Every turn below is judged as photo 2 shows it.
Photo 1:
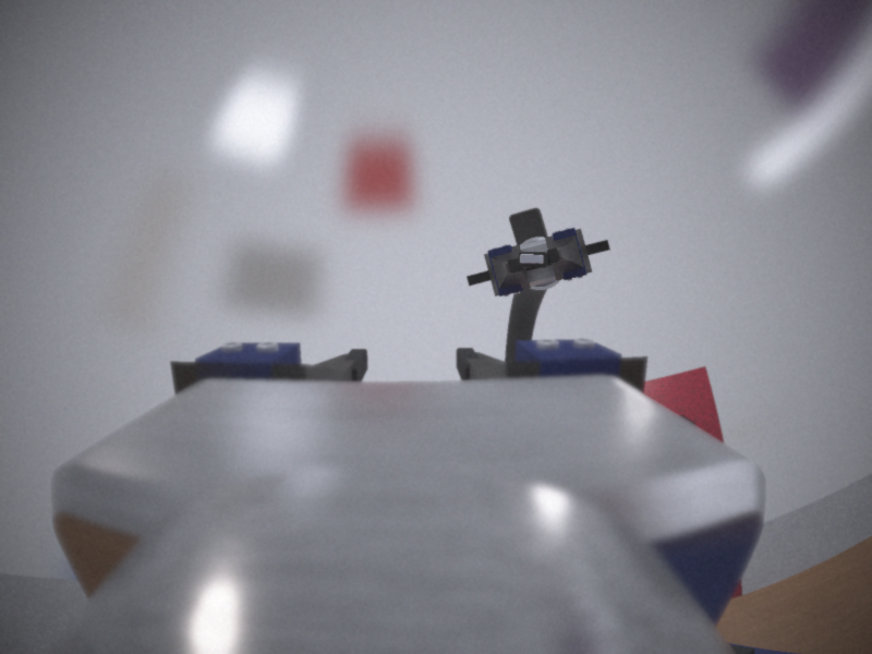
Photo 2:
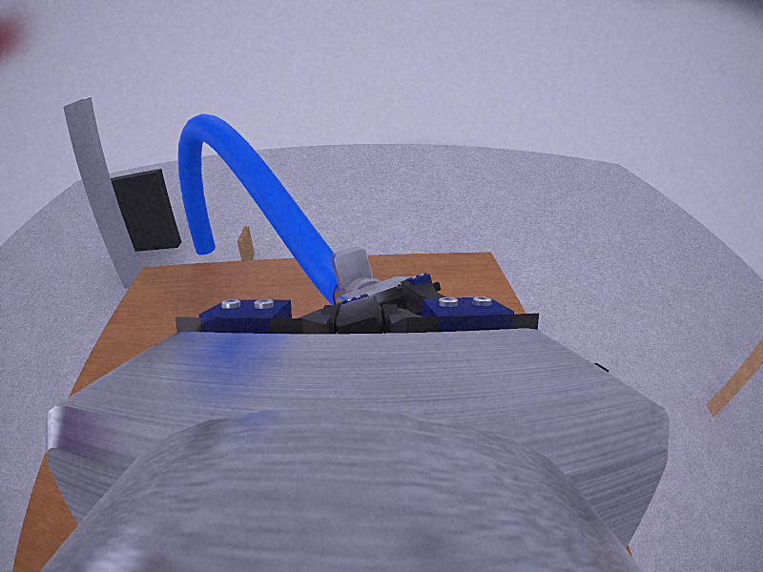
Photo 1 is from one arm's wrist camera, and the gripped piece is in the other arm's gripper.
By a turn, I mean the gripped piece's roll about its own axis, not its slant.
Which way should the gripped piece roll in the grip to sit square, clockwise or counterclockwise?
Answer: Clockwise
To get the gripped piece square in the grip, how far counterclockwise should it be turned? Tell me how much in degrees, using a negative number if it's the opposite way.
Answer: -15
